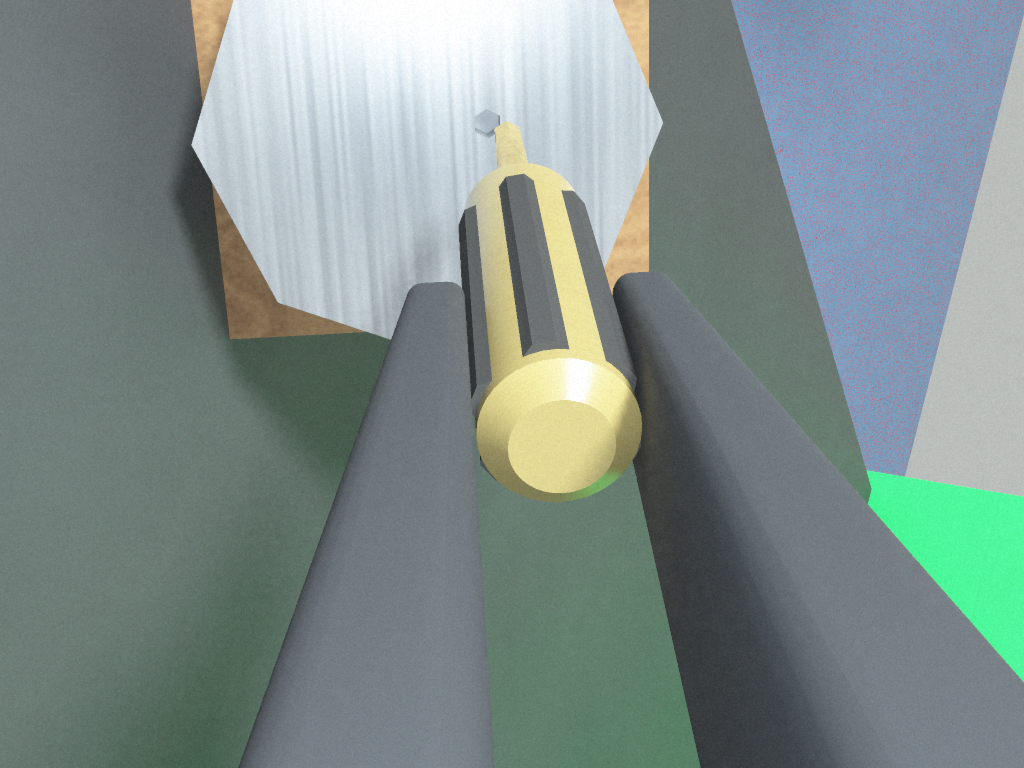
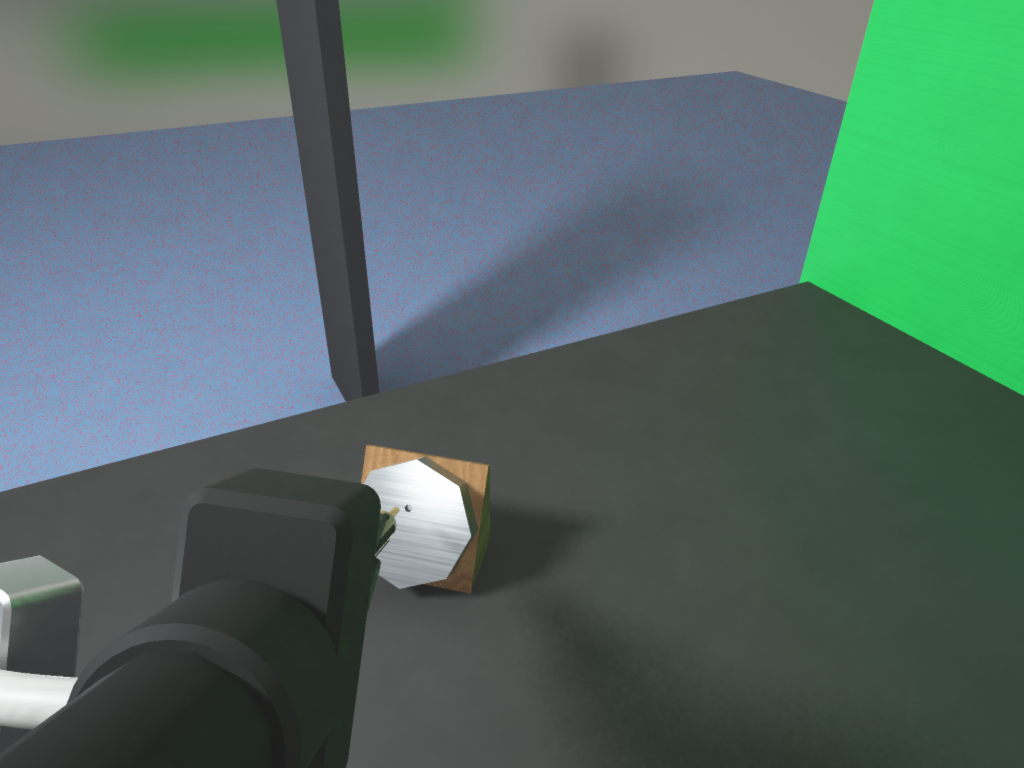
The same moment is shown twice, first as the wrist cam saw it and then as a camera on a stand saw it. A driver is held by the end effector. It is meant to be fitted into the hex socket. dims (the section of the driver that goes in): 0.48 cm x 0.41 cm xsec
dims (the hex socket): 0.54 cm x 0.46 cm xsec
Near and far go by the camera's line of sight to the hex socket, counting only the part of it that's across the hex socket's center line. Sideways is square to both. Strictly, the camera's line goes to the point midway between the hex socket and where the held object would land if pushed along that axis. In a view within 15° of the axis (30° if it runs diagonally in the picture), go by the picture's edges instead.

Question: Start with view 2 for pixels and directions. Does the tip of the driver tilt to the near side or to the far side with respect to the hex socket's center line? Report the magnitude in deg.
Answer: far side, 6°

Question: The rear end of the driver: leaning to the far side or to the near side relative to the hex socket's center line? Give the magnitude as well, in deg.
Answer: near side, 6°

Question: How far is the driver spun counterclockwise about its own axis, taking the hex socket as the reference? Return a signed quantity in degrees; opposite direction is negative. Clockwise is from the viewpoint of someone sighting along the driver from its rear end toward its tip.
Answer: 0

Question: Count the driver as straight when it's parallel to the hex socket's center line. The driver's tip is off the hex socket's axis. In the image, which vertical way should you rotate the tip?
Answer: Down

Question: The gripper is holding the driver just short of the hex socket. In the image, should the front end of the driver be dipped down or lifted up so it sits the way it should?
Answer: down
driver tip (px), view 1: [507, 134]
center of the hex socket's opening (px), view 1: [487, 123]
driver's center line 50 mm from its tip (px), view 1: [527, 249]
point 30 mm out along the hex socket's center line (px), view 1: [495, 153]
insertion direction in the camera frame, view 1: [-0.06, -0.34, 0.94]
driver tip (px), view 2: [396, 509]
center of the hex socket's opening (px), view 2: [408, 508]
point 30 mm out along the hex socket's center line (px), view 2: [392, 517]
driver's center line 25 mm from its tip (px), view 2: [387, 519]
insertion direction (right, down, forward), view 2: [0.18, -0.01, 0.98]
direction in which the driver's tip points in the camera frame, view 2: [0.05, -0.04, 1.00]
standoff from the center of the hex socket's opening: 20.3 mm
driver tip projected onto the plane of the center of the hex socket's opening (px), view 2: [406, 504]
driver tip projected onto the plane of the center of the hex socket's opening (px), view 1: [500, 115]

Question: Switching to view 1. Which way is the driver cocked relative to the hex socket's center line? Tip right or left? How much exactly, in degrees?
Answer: 0°

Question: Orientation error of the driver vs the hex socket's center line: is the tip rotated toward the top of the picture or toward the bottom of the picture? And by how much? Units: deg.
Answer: up, 8°

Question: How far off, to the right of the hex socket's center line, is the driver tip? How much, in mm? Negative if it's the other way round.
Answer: 2.4

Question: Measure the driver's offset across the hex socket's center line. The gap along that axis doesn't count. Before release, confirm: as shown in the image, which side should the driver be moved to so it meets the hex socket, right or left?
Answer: Left
